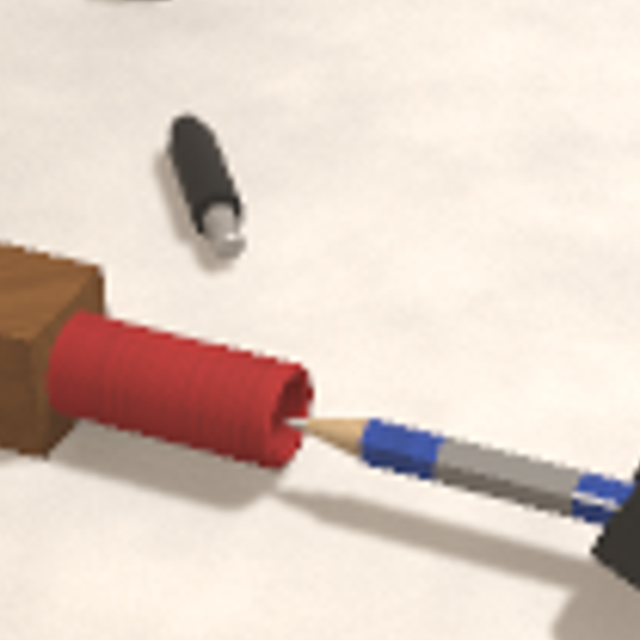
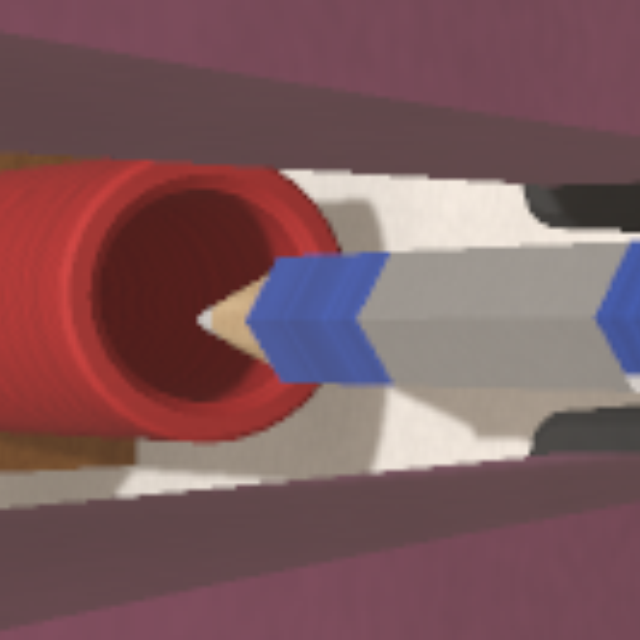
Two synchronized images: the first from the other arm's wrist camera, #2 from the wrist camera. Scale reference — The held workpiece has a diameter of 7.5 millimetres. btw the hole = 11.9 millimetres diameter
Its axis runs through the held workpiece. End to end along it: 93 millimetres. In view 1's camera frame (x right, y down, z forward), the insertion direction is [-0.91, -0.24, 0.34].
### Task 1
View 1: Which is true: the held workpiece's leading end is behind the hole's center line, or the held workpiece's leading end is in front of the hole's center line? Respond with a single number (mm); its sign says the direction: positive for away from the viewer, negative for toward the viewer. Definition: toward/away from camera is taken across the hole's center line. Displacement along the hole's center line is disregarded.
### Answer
-1.4
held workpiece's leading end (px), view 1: [287, 420]
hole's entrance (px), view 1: [290, 418]
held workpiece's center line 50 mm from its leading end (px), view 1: [604, 501]
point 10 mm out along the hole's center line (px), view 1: [351, 433]
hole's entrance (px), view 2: [213, 295]
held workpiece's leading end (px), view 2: [204, 320]
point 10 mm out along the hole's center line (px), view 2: [296, 292]
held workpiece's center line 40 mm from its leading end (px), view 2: [591, 316]
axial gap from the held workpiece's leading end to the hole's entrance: 0.2 mm
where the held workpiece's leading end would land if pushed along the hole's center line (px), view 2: [203, 320]
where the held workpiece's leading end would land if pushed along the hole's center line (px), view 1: [286, 420]
